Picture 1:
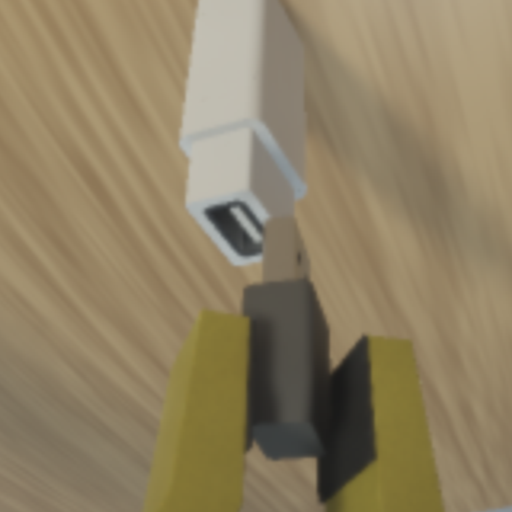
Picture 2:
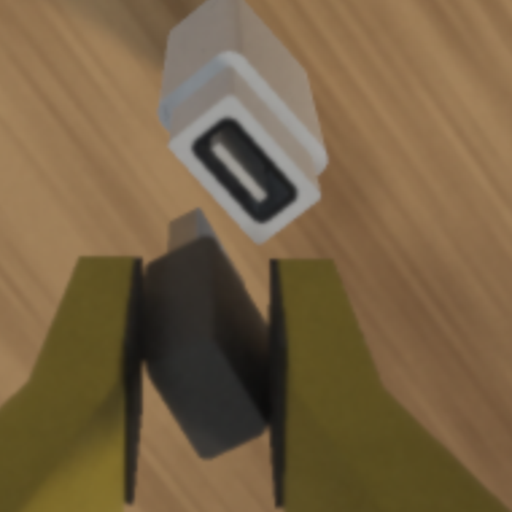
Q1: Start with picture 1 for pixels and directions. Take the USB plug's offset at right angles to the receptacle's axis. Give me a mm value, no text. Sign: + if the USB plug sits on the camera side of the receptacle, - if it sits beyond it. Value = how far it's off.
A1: 6.8
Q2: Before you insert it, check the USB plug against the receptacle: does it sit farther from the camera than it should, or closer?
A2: Closer
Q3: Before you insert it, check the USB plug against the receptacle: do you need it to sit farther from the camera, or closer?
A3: Farther
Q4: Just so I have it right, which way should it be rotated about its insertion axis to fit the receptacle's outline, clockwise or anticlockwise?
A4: Anticlockwise
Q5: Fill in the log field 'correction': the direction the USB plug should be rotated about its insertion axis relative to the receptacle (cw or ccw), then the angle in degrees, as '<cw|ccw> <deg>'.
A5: ccw 11
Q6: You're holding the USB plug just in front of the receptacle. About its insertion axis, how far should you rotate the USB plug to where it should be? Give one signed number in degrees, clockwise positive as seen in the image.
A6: -11°
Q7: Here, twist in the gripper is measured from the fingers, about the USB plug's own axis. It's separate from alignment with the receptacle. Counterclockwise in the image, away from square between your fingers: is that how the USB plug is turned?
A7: Yes
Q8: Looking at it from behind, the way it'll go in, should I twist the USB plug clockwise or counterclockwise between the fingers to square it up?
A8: clockwise
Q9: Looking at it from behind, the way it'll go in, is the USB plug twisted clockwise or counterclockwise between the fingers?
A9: counterclockwise
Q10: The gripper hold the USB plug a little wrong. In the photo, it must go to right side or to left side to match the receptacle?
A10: Left side
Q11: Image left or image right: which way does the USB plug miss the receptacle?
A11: Image right
